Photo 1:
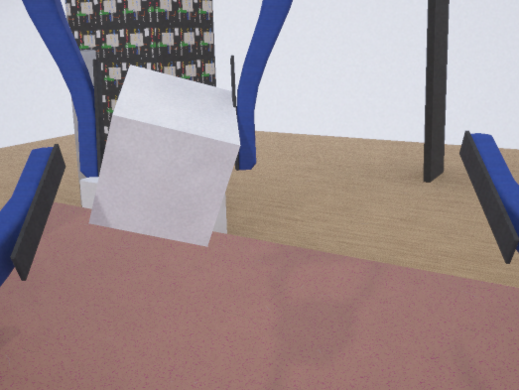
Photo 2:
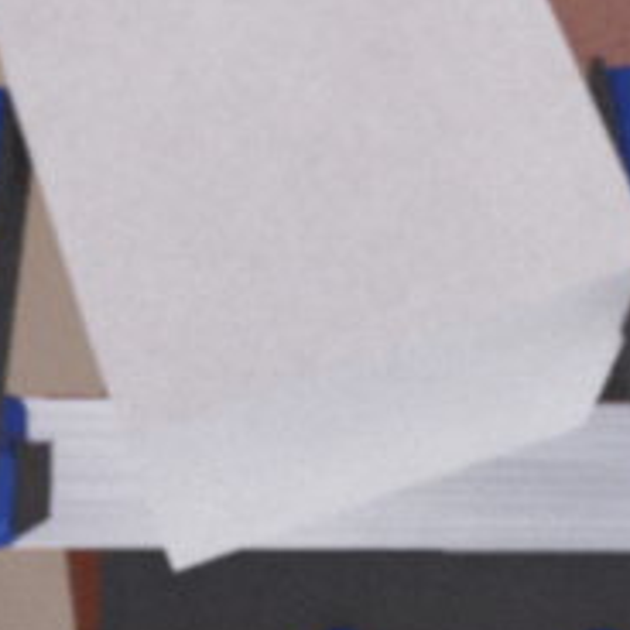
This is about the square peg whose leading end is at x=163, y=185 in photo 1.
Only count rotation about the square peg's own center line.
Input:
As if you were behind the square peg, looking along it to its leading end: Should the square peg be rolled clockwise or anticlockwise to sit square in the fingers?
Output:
clockwise

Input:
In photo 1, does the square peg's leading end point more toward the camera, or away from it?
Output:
toward

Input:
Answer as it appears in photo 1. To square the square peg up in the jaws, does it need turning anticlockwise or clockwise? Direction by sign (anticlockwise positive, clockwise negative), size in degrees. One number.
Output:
18

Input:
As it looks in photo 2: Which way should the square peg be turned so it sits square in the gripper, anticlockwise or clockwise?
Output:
clockwise

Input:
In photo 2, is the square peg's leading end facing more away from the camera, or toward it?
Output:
away
